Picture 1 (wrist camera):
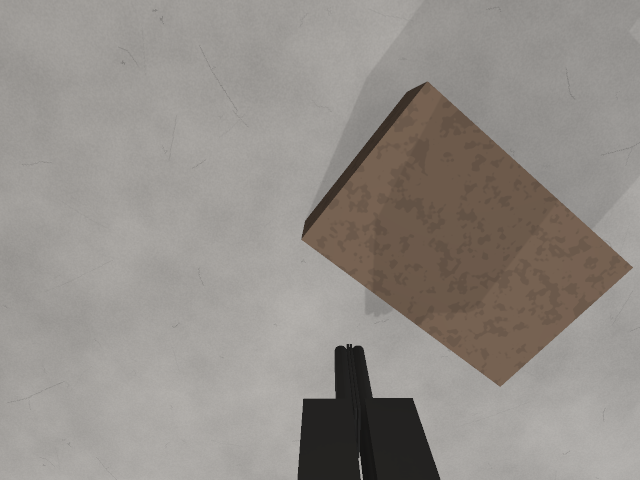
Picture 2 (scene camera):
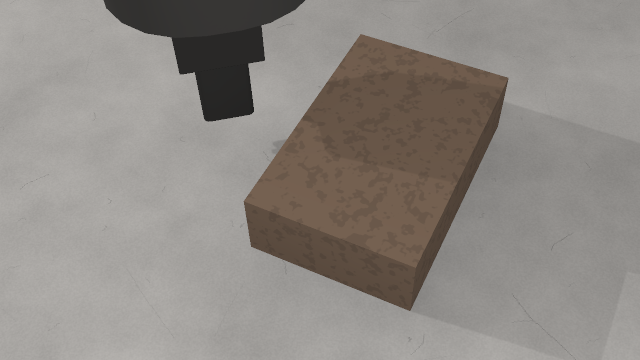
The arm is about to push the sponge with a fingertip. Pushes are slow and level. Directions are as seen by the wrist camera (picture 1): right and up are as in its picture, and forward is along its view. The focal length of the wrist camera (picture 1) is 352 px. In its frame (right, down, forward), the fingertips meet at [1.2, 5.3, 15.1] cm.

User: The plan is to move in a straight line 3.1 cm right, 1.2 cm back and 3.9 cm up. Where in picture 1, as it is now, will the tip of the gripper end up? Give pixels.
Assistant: [429, 276]

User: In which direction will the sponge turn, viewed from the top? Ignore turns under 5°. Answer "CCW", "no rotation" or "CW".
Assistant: no rotation

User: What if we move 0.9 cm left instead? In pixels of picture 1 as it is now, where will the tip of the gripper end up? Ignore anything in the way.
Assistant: [328, 364]

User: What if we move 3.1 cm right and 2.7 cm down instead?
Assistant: [420, 427]

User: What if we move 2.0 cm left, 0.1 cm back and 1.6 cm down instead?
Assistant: [301, 402]
